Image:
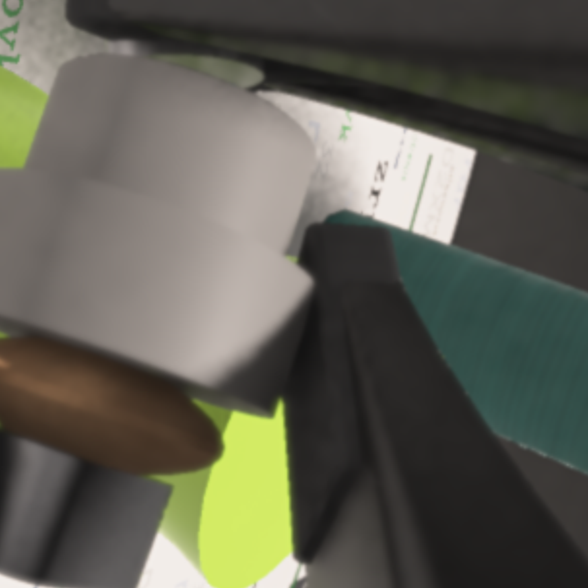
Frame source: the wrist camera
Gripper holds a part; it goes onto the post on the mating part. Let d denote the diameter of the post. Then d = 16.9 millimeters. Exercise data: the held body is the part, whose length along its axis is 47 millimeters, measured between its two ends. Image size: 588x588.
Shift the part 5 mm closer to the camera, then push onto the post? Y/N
No. That move goes the wrong way. Swing the part's back end 16° right and 8° farther from the camera, pivoting on its leading end. Shift the part 5 mm farther from the camera. Then guide it straight on.
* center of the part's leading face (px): (186, 115)
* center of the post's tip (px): (183, 74)
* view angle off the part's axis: 72°
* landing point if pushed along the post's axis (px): (187, 64)
